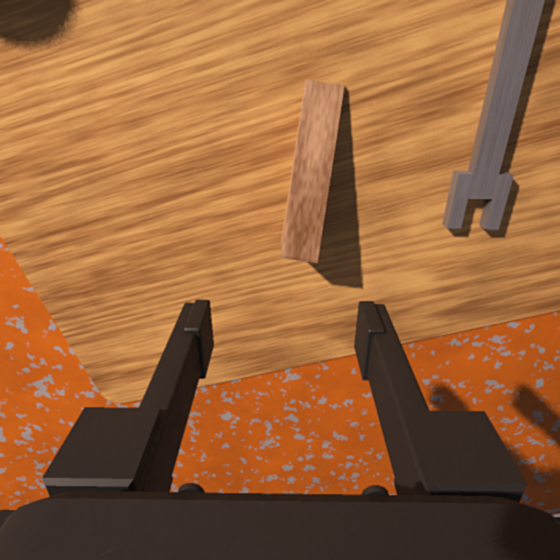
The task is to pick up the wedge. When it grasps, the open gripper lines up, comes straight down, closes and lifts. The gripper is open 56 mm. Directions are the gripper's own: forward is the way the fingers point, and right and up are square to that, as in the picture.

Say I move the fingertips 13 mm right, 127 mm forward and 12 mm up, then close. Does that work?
Yes

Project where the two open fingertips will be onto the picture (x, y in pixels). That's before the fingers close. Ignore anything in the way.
(262, 200) and (347, 200)

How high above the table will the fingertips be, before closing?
17 mm
